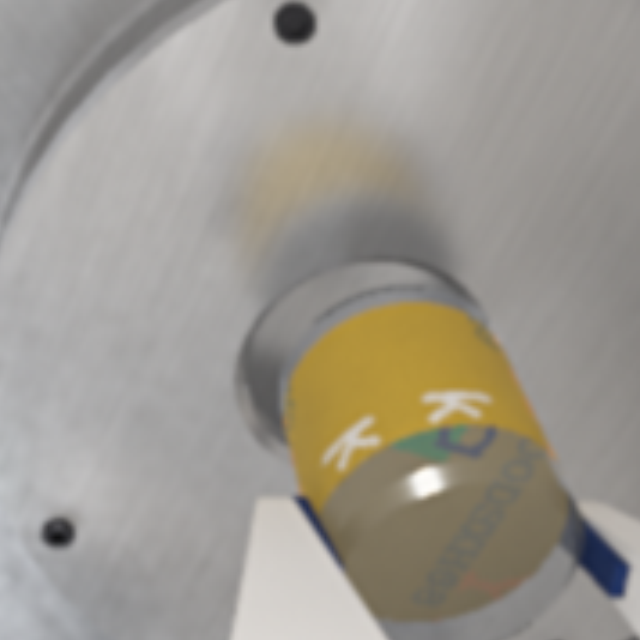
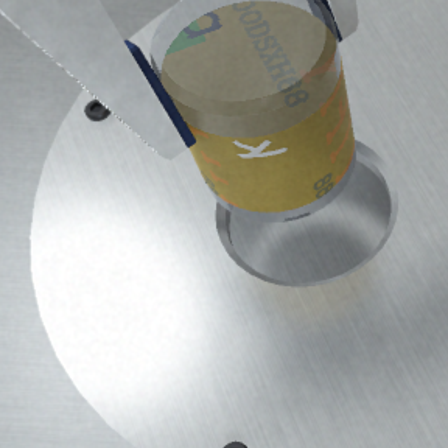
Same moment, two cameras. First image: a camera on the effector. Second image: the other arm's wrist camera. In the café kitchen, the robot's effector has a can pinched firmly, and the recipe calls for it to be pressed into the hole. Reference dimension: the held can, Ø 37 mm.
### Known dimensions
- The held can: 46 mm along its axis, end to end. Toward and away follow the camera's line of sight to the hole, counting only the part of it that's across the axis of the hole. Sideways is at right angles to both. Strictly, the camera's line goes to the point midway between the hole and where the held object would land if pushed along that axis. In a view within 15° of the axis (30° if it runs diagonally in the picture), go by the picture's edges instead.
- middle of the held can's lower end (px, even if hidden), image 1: (389, 376)
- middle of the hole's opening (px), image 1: (366, 374)
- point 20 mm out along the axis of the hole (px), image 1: (390, 446)
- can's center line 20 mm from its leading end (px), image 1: (417, 454)
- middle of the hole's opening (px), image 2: (308, 204)
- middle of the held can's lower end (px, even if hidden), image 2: (281, 161)
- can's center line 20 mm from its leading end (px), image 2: (267, 113)
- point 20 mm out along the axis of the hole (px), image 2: (296, 162)
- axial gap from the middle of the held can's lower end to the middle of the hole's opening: 11.7 mm
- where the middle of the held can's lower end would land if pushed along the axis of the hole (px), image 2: (289, 186)
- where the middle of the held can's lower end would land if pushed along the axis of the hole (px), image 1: (375, 337)
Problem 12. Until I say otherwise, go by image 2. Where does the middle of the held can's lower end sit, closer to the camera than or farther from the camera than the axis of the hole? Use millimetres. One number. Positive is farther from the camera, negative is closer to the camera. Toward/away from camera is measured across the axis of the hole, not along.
7.0
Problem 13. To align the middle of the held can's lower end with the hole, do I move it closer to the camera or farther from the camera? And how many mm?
7.0 mm closer
